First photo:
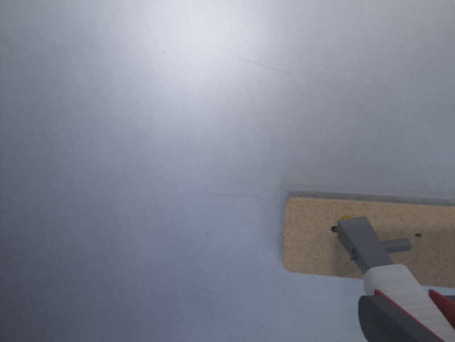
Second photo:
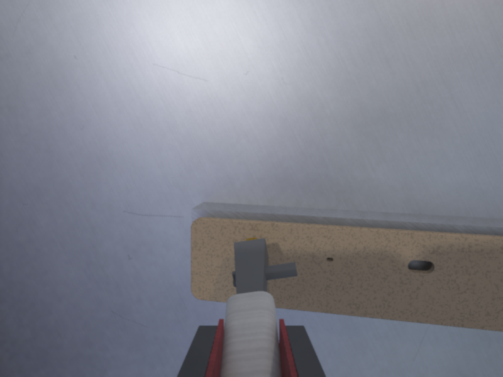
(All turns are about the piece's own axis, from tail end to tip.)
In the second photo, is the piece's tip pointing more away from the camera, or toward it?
away
